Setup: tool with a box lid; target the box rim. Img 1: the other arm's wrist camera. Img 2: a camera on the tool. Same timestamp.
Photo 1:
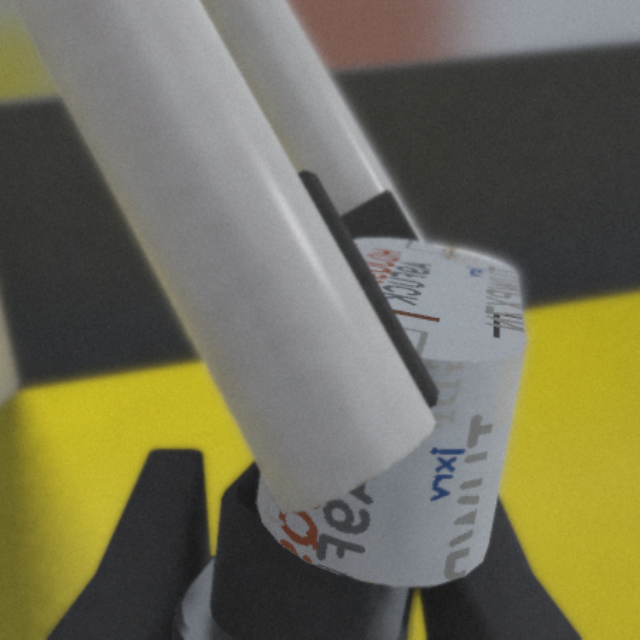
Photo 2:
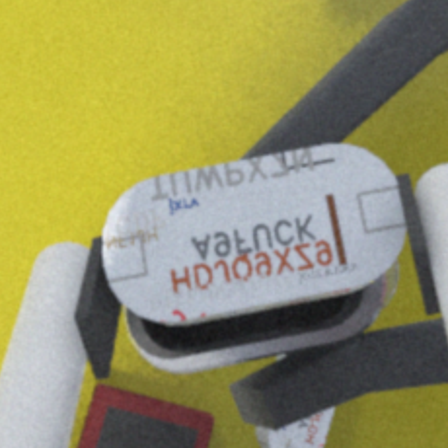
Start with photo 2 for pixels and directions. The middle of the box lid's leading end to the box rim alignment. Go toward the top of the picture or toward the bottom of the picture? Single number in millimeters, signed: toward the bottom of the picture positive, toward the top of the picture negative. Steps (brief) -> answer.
Leading end at (256, 242), box rim at (242, 293)
Gap along the axis ≈ 3.7 mm
Pushed straight on, it lands at (259, 242)
Its miss has a component of 51.1 px toward the top of the picture
Scale that way ≈ 6.42 px/mm
Offset = 51.1 / 6.42 = 8.0 mm
Answer: +8.0
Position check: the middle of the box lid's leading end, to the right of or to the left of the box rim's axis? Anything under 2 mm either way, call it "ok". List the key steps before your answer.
Leading end at (256, 242), box rim at (242, 293)
Gap along the axis ≈ 3.7 mm
Pushed straight on, it lands at (259, 242)
Its miss has a component of 16.8 px right
Scale that way ≈ 6.03 px/mm
Offset = 16.8 / 6.03 = 2.8 mm
Answer: right
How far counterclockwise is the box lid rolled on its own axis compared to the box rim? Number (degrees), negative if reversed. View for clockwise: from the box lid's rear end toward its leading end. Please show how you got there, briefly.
Across its leading end, its midline runs from (120, 268) to (390, 216)
Matched to the box rim, that would run from (120, 268) to (390, 216)
So it's rolled about 0°
Answer: 0
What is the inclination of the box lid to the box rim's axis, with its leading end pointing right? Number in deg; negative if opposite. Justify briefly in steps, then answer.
Leading end at (256, 242)
10 mm back along its center line: (255, 236)
If it were straight, that would be at (246, 242)
The difference has a component of 8.9 px right
At about 6.46 px/mm, that's 8.9 / 6.46 = 1.4 mm
Its rear end leans asin(1.4 / 10) = 8° that way, so its leading end points left
Answer: -8
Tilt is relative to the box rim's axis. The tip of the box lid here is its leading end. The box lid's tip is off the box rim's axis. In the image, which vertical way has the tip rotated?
Down
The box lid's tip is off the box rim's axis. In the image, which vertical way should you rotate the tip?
Up
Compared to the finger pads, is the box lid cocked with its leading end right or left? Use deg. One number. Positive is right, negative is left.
-8
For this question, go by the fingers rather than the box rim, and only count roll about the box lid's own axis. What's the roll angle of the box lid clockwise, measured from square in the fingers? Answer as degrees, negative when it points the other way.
0
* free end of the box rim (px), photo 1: (327, 463)
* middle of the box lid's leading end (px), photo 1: (391, 453)
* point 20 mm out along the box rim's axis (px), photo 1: (345, 286)
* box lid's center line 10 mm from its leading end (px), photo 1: (405, 363)
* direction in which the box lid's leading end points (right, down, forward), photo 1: [-0.13, 0.98, 0.18]
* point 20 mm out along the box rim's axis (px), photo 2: (220, 299)
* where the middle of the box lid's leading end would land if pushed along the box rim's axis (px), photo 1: (387, 487)
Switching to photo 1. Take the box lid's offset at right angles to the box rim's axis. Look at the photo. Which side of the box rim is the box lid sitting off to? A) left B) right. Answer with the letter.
B
